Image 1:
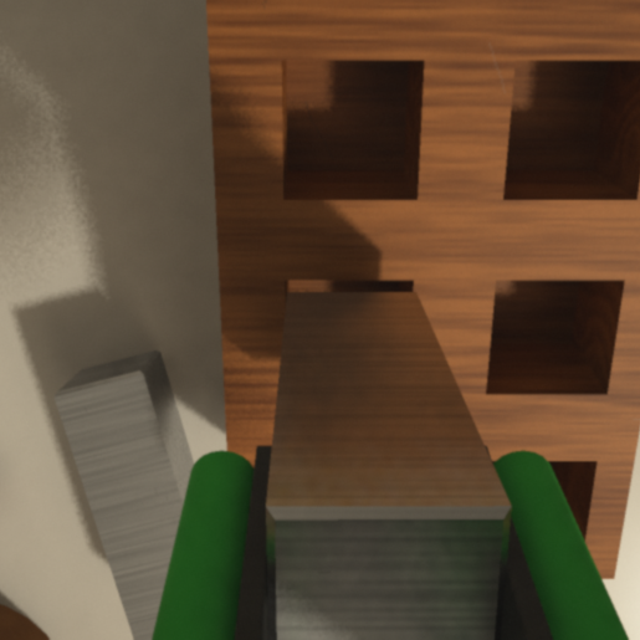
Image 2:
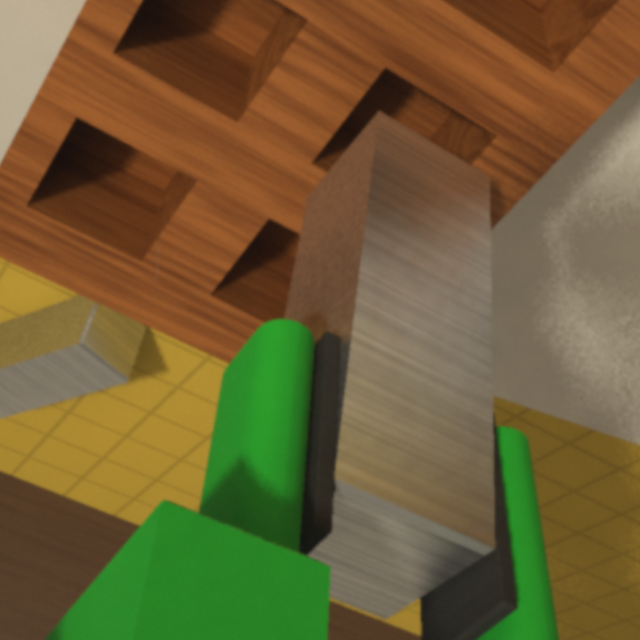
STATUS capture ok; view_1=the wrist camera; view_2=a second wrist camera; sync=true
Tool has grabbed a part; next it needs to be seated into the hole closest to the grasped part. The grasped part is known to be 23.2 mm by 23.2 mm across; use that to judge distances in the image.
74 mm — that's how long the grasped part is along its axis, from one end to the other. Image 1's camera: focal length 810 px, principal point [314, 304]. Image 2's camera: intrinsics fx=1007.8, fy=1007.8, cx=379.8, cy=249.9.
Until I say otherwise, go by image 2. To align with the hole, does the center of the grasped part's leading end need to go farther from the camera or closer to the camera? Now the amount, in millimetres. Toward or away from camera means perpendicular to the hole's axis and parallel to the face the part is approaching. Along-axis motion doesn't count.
1.2 mm closer

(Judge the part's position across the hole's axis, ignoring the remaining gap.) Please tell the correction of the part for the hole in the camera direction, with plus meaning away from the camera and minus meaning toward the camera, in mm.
-1.2 mm

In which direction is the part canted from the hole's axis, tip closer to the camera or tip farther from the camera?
Closer

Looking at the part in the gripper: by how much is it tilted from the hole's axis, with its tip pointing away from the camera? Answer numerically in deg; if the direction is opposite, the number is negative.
-4

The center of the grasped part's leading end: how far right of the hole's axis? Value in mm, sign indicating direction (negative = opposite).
-0.9

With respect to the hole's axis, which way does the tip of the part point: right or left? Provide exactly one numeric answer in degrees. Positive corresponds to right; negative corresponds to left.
+3

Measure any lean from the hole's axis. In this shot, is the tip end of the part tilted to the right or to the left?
It's tilted to the right.

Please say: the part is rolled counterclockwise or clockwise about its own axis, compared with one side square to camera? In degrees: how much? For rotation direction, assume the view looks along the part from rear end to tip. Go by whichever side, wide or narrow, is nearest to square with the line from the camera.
30 degrees clockwise
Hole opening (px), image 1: [348, 339]
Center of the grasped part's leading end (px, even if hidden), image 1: [350, 351]
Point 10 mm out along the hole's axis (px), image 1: [350, 361]
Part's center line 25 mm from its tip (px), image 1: [358, 407]
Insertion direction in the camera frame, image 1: [0.00, -0.37, 0.93]
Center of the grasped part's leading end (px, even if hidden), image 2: [397, 183]
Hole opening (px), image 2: [403, 149]
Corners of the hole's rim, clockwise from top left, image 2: [385, 67], [497, 135], [418, 223], [311, 163]
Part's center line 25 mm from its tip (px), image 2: [388, 282]
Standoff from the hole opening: 8.8 mm
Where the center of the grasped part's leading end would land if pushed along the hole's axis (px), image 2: [397, 155]
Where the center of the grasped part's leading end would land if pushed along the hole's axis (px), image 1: [348, 331]
